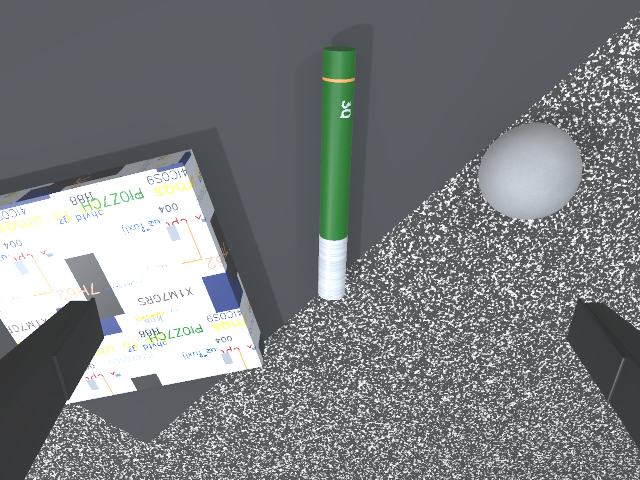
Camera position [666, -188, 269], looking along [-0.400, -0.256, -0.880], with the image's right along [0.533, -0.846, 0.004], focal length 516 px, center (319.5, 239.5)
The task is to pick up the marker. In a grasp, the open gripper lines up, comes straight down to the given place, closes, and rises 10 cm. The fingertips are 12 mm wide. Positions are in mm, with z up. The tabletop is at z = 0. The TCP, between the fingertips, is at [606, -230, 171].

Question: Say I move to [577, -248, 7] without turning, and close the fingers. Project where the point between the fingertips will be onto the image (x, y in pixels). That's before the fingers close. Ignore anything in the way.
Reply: [325, 185]

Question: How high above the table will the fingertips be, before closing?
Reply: 7 mm

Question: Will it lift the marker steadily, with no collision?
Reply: Yes.

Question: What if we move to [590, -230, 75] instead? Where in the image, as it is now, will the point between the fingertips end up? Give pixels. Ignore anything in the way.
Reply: [307, 202]

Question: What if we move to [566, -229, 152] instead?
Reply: [256, 369]
